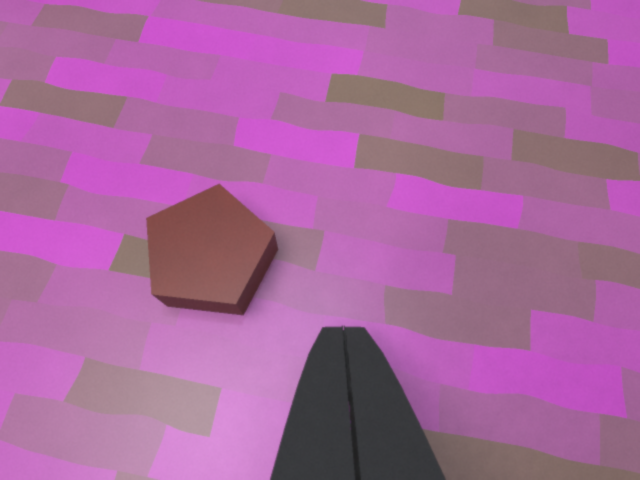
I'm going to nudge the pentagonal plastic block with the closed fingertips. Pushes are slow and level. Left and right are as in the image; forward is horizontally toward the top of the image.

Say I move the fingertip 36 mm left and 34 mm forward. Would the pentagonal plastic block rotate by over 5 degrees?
Yes.
